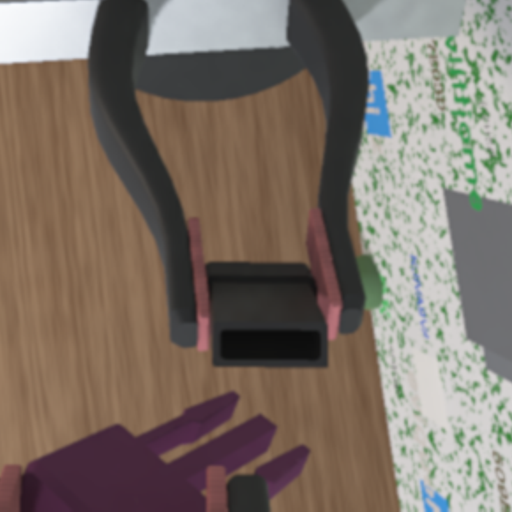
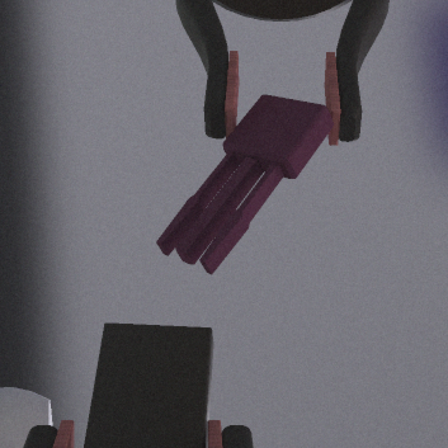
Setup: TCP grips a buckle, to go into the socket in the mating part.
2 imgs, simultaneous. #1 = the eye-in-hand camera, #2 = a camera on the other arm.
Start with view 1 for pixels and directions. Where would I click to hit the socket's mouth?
(270, 344)
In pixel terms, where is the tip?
(265, 431)
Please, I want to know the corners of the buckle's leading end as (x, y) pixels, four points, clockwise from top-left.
(232, 389), (311, 449), (300, 475), (222, 413)
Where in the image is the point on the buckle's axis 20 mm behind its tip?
(197, 470)
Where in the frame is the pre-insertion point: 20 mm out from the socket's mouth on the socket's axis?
(279, 381)
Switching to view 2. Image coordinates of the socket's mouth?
(159, 333)
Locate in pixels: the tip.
(183, 258)
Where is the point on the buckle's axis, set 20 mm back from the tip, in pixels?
(235, 189)
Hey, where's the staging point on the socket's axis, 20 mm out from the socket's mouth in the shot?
(170, 237)
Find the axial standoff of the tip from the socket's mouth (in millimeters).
19.6 mm
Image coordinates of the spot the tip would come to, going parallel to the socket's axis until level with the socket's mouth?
(174, 351)
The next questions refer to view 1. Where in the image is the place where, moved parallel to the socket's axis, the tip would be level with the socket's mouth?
(257, 389)
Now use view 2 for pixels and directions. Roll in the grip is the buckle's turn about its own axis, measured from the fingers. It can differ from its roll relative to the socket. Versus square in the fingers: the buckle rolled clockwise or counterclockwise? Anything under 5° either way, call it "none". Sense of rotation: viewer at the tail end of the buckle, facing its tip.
clockwise
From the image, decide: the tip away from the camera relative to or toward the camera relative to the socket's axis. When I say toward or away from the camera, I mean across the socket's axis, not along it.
away
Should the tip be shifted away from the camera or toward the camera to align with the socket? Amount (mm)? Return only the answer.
toward, 7.1 mm
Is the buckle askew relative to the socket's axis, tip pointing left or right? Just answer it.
left
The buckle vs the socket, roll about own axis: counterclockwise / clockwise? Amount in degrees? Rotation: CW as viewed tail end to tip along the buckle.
clockwise, 24.4°
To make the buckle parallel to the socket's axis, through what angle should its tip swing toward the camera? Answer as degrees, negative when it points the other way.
7.2
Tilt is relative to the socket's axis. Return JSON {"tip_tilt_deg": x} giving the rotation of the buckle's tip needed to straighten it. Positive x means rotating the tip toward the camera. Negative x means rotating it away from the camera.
{"tip_tilt_deg": 7.2}
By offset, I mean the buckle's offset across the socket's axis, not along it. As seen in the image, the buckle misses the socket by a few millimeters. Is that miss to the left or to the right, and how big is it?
To the right, 3.1 mm
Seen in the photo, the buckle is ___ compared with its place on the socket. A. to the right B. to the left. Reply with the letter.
A
